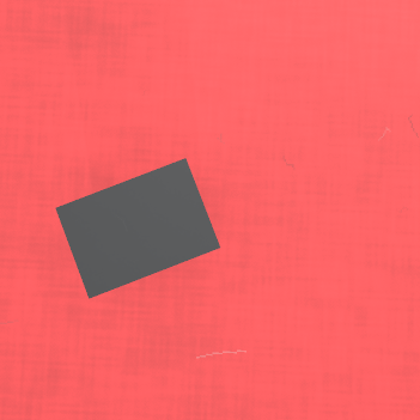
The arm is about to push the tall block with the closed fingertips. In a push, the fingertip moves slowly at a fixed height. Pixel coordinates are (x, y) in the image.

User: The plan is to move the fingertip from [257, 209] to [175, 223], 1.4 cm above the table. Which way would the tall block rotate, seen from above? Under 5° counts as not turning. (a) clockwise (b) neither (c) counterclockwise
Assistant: b
